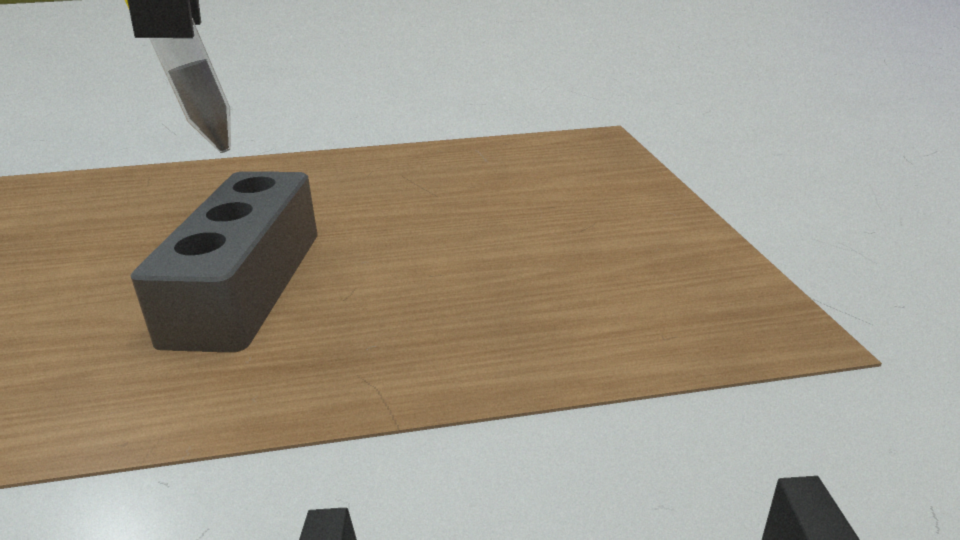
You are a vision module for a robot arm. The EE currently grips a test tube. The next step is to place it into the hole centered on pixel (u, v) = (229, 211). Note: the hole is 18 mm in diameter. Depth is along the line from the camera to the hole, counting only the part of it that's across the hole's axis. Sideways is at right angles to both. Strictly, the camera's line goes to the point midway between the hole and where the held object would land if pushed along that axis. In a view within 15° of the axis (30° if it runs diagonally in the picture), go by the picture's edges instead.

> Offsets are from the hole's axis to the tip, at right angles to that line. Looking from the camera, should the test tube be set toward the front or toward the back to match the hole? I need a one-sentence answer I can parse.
It should be set toward the front.
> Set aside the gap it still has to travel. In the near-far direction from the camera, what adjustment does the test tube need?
Move it nearer the camera.
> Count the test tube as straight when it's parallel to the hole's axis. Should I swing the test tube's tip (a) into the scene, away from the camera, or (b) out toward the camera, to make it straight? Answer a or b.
a
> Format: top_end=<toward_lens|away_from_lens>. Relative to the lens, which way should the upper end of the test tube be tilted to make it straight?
top_end=toward_lens
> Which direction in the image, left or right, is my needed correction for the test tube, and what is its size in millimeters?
Left, 3.5 mm
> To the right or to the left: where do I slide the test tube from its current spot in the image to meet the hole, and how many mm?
To the left, 3.5 mm
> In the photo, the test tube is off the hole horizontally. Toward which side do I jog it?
The left side
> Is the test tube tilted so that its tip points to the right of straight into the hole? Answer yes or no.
yes
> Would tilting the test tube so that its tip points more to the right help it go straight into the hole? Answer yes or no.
no
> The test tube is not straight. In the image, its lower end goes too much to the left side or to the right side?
right
